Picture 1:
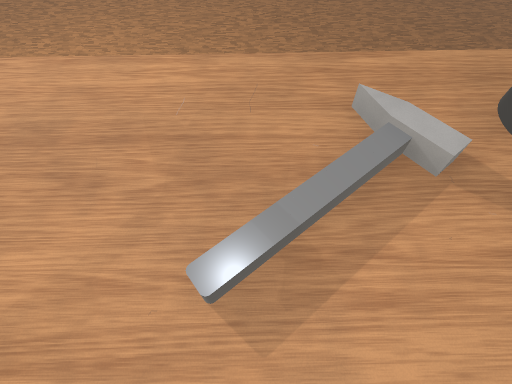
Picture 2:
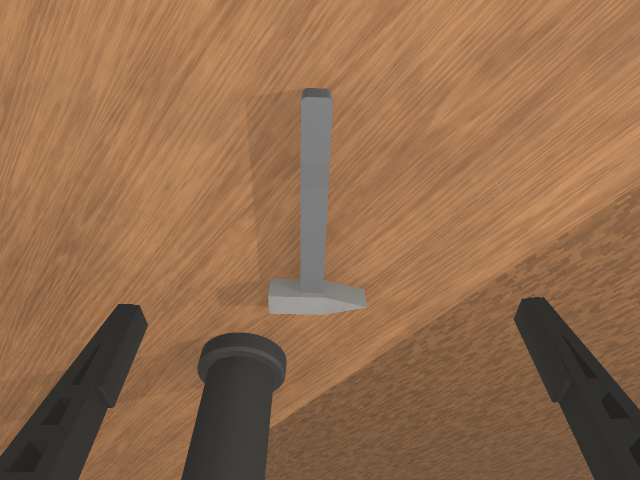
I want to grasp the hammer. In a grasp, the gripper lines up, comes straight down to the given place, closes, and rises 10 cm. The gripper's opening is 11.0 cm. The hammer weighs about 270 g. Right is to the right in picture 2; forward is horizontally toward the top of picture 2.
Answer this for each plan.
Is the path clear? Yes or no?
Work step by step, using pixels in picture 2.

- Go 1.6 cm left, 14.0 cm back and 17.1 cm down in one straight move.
Path of the gripper's tip: (329, 311) to (304, 269)
Height above the table: 18.2 cm to 1.2 cm
Nothing is in the way.
Answer: Yes
